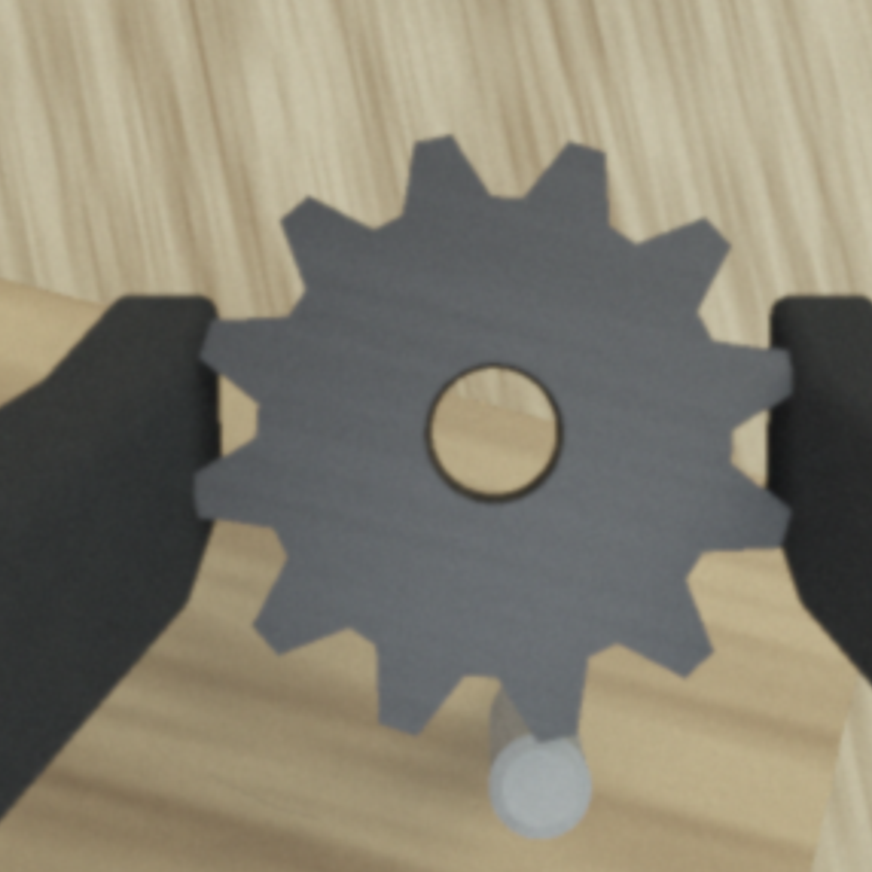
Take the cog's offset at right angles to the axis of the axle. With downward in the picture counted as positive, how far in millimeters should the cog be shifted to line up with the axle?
+29.5 mm
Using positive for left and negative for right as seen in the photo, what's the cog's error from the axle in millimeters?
+3.8 mm
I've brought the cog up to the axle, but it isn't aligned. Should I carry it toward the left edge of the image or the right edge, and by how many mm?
The right edge, 3.8 mm
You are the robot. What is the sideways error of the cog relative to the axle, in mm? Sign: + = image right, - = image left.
-3.8 mm
